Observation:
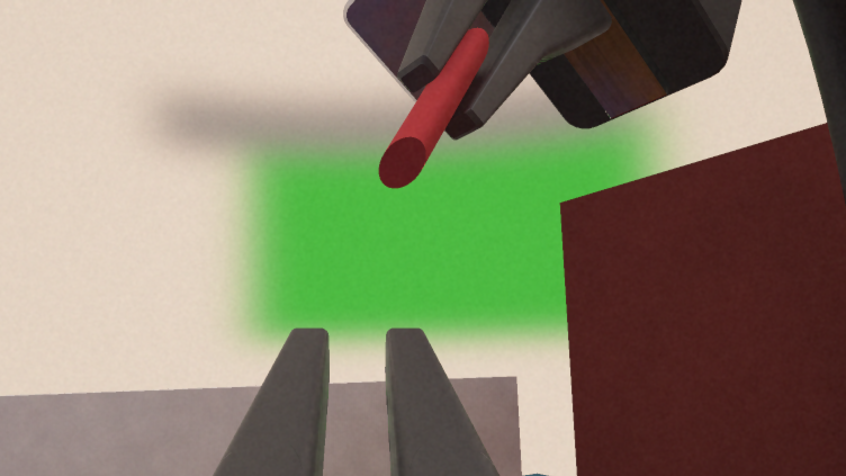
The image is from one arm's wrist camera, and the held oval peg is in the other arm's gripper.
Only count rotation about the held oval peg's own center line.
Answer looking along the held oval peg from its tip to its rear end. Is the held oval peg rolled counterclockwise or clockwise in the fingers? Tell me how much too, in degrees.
19° counterclockwise
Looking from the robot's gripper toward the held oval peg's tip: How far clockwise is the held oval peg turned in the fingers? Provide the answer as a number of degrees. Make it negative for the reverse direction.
19
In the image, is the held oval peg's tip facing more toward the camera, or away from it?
toward
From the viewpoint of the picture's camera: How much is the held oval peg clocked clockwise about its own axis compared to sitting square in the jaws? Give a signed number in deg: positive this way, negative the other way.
-19
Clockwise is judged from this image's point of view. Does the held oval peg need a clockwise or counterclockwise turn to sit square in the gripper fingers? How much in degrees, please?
19° clockwise
